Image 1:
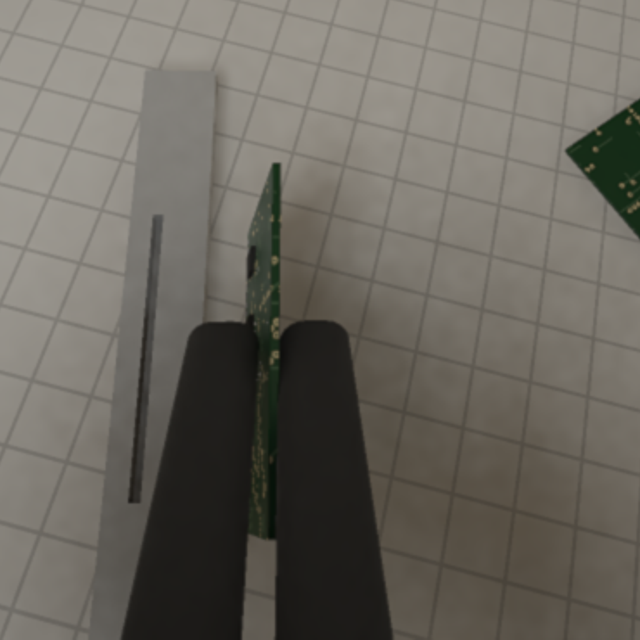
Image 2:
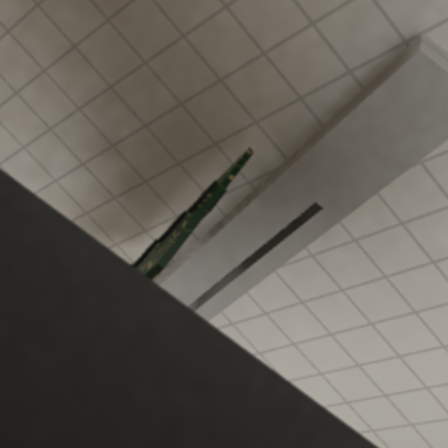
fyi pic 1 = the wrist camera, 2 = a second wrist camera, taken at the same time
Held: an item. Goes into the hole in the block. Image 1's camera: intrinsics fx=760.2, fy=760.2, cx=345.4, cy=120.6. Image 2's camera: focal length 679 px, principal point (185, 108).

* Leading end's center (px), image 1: (247, 369)
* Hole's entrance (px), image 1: (147, 347)
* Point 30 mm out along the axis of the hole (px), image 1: (122, 320)
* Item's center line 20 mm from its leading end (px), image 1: (258, 354)
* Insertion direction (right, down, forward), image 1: [-0.08, 0.43, 0.90]
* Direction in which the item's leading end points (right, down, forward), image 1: [-0.22, 0.43, 0.87]
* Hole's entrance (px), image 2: (248, 262)
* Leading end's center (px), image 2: (186, 214)
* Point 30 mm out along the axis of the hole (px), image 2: (213, 352)
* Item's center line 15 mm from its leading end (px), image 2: (157, 249)
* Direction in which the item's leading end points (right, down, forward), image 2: [0.46, -0.45, 0.76]
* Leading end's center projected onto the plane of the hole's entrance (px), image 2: (193, 202)
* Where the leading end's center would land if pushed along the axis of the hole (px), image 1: (248, 372)
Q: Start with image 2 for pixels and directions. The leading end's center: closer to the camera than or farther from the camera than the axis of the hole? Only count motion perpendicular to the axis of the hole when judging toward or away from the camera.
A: Closer
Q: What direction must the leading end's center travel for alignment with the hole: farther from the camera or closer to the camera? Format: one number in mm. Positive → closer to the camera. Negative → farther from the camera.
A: -12
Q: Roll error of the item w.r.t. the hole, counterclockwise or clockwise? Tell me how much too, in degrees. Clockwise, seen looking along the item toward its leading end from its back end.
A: 0°
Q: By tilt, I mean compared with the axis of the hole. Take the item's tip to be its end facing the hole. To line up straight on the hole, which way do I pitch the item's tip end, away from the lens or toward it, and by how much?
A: Toward the lens, 2°
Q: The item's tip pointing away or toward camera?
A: away
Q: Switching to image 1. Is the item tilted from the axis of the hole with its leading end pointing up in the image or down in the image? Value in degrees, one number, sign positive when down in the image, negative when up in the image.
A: 1
